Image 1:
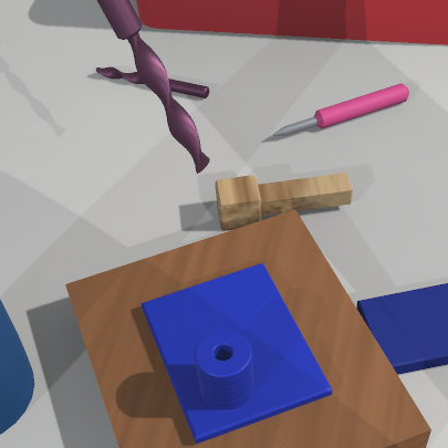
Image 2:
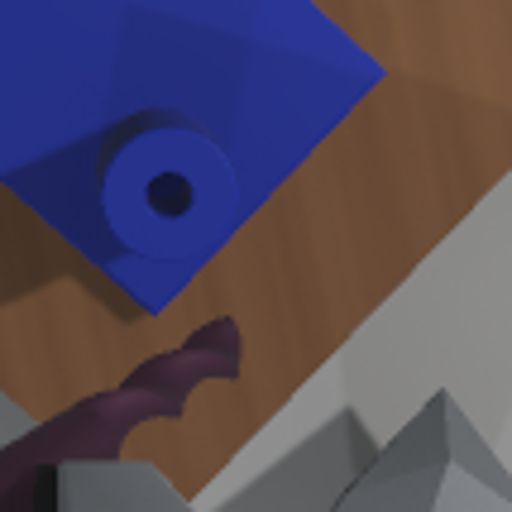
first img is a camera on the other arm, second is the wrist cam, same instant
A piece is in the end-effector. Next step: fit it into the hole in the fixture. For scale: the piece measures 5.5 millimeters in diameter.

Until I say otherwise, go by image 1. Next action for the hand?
Swing the piece's back end 20° right and 15° closer to the camera, pivoting on its leading end. Move the piece 1 mm left and 1 mm farther from the camera. Then push it straight in.
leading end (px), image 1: (203, 165)
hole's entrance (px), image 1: (222, 352)
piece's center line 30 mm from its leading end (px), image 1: (136, 43)
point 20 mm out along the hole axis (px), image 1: (217, 311)
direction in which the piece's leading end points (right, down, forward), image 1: [0.43, 0.68, 0.59]
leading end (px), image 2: (228, 346)
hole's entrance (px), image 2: (168, 196)
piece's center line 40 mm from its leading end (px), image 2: (41, 469)
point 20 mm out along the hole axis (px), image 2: (179, 227)
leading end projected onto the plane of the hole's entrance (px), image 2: (175, 196)
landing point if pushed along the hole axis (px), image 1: (225, 353)
